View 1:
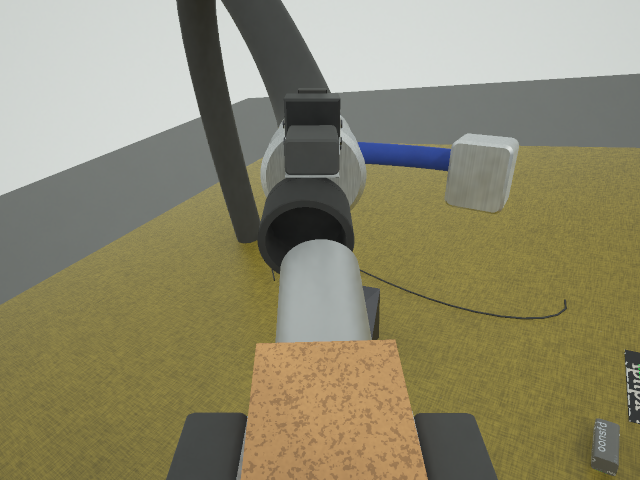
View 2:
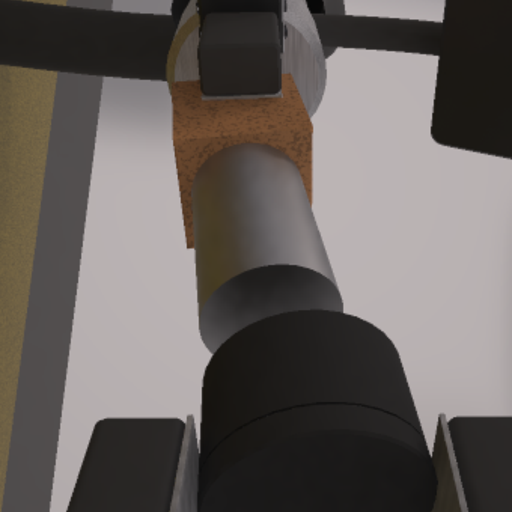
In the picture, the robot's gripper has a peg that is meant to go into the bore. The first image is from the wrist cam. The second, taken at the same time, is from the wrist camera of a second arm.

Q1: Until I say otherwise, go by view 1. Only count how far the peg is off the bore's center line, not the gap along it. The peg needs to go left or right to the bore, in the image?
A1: Left
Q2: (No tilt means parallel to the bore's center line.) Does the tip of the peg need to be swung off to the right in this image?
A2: Yes.
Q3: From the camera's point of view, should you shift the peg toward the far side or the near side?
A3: The near side
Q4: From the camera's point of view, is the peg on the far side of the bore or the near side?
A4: The far side
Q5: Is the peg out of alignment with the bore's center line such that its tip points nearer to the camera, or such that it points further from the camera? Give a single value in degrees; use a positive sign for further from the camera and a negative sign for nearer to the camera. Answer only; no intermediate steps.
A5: -4.4
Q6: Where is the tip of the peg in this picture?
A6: (319, 271)
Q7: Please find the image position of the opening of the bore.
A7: (306, 243)
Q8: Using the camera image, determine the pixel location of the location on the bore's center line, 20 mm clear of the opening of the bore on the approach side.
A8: (304, 275)
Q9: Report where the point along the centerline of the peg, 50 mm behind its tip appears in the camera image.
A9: (326, 396)
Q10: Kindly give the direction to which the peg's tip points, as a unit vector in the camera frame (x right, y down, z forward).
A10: [-0.03, -0.59, 0.81]
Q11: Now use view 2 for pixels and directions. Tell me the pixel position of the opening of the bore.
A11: (303, 382)
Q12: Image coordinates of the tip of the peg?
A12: (272, 320)
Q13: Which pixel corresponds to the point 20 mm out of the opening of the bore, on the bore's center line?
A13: (293, 306)
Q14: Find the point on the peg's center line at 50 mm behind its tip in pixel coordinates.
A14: (245, 181)
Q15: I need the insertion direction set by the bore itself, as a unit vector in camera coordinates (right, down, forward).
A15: [0.10, 0.52, -0.85]
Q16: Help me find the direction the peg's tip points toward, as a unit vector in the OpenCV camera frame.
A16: [0.18, 0.54, -0.82]
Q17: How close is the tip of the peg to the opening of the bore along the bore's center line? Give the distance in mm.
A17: 11.2 mm
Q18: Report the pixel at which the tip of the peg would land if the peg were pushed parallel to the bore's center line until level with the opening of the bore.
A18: (276, 365)
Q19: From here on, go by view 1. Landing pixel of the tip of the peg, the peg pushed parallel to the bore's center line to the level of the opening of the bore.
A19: (319, 253)
